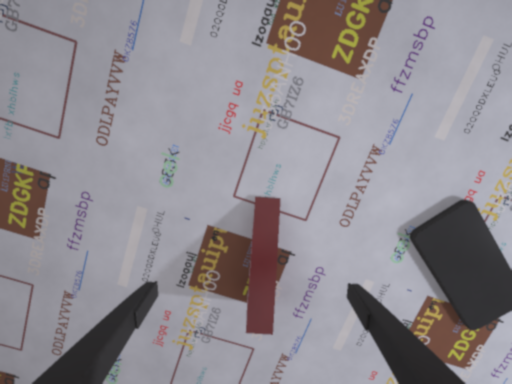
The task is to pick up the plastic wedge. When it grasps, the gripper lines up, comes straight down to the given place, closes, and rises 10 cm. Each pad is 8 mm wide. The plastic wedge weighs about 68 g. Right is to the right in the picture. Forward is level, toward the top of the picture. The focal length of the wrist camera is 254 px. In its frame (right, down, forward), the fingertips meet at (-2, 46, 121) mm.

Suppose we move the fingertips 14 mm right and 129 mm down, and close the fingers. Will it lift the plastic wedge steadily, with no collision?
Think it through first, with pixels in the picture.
Open fingertips: (221, 211) and (314, 212)
Their height above the table: 10 mm
Way in: clear.
Between the pads: nothing. They close 1 mm short of it.
Answer: No
